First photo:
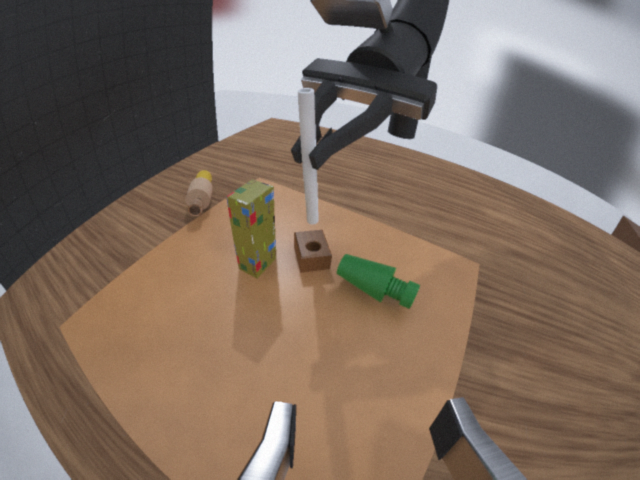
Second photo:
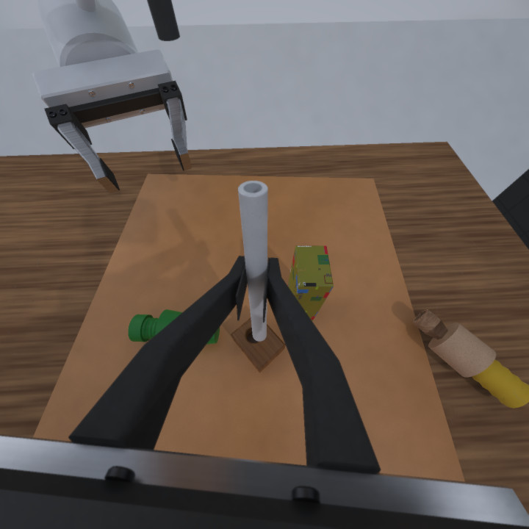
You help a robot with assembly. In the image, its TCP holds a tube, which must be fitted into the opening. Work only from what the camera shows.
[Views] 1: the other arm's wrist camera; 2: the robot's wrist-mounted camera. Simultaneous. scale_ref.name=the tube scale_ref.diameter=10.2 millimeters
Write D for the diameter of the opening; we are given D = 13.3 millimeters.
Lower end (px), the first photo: (312, 220)
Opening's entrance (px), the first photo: (313, 245)
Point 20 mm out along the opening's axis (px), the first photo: (314, 228)
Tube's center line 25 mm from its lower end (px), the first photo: (311, 199)
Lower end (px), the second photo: (259, 334)
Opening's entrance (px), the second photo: (253, 334)
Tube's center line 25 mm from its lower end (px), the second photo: (258, 317)
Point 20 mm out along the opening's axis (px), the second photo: (252, 328)
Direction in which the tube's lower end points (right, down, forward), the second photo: [0.00, 0.66, 0.75]
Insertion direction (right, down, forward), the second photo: [0.00, 0.50, 0.86]
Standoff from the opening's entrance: 2.37 cm
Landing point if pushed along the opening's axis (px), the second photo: (260, 341)
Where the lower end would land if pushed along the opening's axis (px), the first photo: (311, 240)
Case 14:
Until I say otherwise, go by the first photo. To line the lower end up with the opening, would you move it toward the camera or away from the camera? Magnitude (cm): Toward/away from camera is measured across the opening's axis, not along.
Toward, 0.74 cm
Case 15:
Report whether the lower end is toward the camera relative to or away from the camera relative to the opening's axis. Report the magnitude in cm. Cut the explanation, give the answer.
Away, 0.74 cm
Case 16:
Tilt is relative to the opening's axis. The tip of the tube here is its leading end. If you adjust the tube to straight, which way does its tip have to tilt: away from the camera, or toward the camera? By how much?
Toward the camera, 9.8 degrees
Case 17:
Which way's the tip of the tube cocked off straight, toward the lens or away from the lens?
Away
